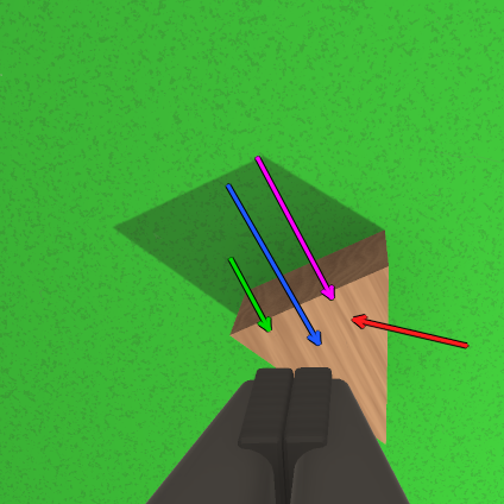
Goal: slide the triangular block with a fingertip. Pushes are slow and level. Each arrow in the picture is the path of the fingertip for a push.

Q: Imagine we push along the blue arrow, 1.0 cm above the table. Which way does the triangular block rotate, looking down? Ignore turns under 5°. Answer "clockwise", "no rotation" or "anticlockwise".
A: anticlockwise
